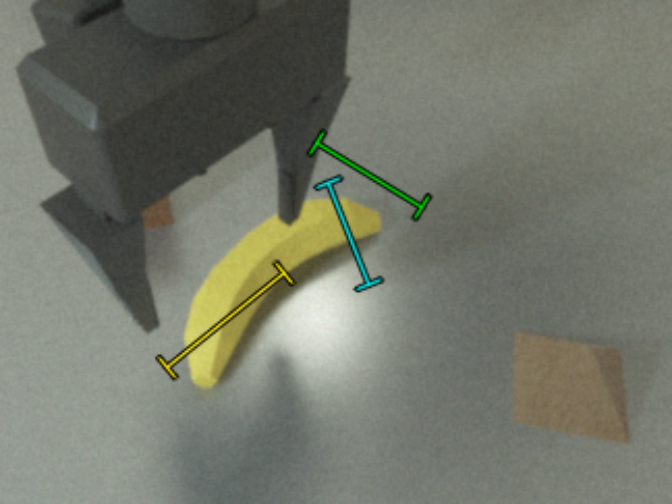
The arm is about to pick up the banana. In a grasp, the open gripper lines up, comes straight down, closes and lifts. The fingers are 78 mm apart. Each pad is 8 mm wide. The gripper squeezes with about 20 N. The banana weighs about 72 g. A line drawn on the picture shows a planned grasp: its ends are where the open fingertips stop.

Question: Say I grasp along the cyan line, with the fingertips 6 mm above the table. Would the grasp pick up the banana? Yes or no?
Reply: Yes
